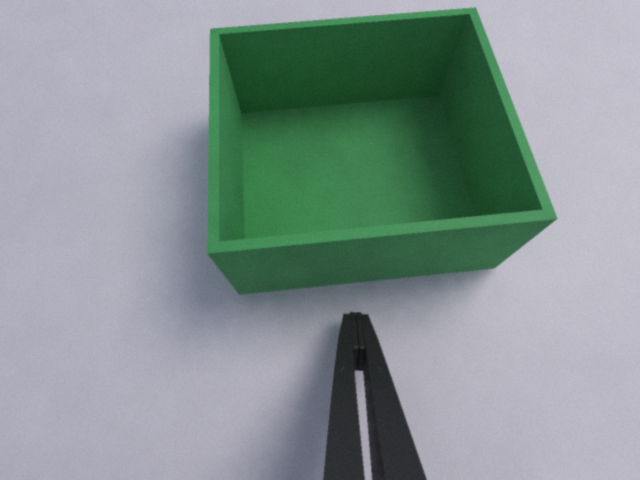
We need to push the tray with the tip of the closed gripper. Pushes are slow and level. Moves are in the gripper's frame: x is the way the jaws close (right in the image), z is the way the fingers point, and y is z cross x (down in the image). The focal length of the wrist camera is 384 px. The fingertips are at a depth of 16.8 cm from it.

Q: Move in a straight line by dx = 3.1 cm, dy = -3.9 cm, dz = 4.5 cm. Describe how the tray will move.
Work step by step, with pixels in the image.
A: The push goes from (354, 322) to (415, 203).
In the image, it goes mostly up.
The center of mass is at (355, 160). Projected to the push's height, it's at (353, 176).
The push's line passes right of the center of mass.
Pushing up, right of the center of mass, turns it counterclockwise.
Answer: It slides, and turns counterclockwise by about 25° (seen from above).
